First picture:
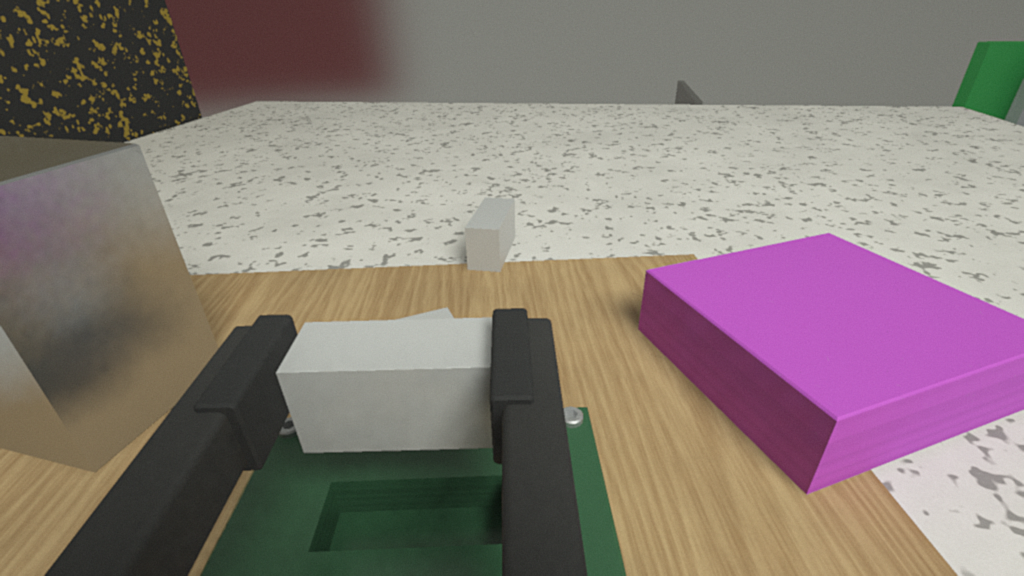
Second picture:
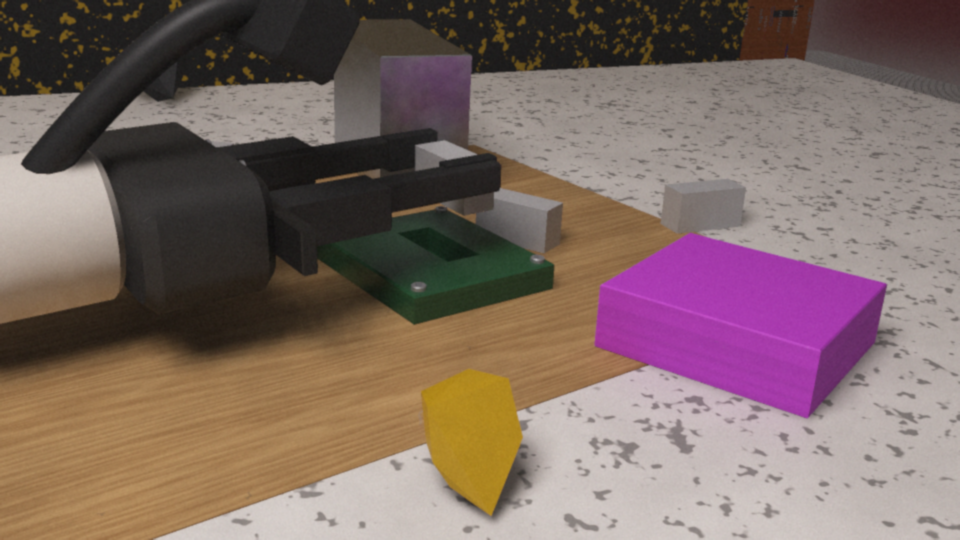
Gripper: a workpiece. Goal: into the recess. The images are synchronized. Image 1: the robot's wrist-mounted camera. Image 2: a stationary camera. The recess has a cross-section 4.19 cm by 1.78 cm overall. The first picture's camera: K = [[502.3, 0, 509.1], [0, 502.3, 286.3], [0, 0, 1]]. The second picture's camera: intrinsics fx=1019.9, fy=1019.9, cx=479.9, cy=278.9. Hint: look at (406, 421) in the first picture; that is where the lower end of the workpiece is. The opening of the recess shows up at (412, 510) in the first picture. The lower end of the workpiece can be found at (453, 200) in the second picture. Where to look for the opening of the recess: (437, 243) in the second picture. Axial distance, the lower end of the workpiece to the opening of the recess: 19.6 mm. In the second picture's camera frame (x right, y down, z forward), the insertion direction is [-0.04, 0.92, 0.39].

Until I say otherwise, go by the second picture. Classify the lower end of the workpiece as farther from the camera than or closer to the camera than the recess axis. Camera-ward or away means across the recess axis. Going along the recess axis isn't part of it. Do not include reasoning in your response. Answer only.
Farther
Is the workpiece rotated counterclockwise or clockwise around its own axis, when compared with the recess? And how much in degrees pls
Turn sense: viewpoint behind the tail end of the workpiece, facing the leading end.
Clockwise, 1°
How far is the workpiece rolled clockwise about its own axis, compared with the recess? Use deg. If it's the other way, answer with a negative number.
+1
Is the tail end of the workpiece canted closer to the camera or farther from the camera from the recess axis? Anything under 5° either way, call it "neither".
neither
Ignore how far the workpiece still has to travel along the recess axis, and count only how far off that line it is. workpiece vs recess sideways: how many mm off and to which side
7 mm, right
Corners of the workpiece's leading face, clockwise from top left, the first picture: (327, 398), (497, 393), (496, 448), (304, 453)
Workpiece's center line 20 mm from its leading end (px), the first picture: (393, 350)
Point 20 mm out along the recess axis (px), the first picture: (401, 449)
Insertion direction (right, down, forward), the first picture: [0.02, 0.86, 0.50]
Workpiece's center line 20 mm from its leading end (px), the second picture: (454, 157)
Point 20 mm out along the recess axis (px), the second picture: (439, 202)
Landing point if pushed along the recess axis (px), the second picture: (452, 240)
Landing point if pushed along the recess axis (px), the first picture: (416, 480)
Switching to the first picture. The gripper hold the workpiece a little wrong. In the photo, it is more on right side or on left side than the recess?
Right side
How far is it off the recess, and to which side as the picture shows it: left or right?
2 mm to the right
